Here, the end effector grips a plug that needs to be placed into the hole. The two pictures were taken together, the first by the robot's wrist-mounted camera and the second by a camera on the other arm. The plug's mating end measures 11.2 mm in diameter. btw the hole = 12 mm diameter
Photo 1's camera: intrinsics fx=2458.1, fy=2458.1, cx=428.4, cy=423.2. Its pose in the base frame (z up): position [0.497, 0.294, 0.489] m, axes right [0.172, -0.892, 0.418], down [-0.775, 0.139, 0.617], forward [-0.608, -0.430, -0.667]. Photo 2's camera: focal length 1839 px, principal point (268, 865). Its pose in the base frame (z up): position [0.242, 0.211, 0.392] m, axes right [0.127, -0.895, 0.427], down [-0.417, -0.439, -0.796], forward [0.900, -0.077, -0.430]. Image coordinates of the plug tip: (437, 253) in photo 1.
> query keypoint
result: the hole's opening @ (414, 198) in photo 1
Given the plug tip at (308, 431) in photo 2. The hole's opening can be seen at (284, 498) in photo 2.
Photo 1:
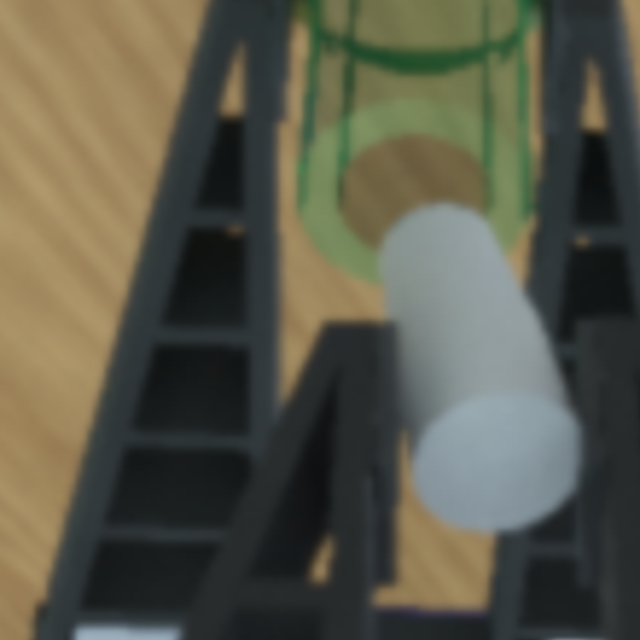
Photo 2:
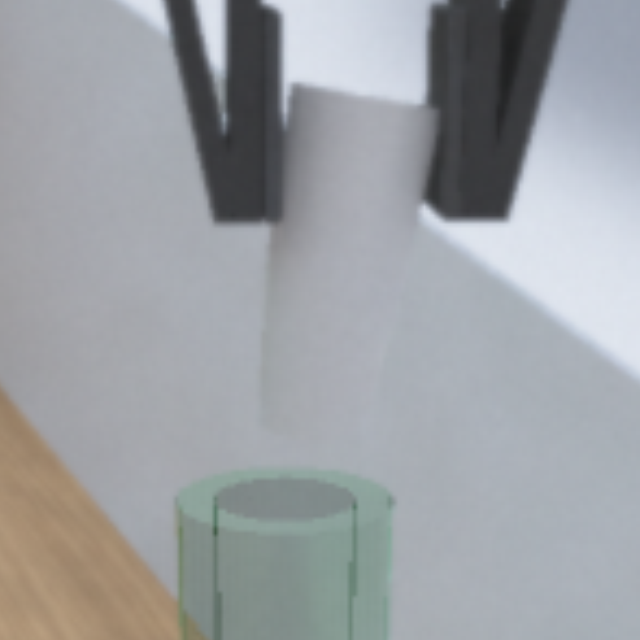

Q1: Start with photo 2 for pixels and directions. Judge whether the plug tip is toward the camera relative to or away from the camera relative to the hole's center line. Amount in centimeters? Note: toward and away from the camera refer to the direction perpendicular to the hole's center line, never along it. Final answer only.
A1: Toward, 0.07 cm

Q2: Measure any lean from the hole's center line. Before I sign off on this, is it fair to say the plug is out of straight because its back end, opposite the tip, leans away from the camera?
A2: Yes

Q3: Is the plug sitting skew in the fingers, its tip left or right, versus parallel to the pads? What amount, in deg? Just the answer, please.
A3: Left, 10 degrees

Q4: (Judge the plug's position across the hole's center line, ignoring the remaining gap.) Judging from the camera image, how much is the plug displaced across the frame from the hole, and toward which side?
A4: 1.9 mm toward the right

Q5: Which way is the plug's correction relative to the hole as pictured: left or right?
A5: Left
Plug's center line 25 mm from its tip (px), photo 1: (496, 454)
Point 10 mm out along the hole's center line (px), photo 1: (412, 278)
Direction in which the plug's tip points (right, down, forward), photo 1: [-0.16, -0.60, 0.79]
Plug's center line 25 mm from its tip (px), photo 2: (363, 109)
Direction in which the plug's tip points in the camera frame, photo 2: [-0.16, 0.90, 0.40]
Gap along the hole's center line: 0.59 cm
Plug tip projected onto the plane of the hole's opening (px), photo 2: (307, 501)
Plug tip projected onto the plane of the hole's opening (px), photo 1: (438, 206)
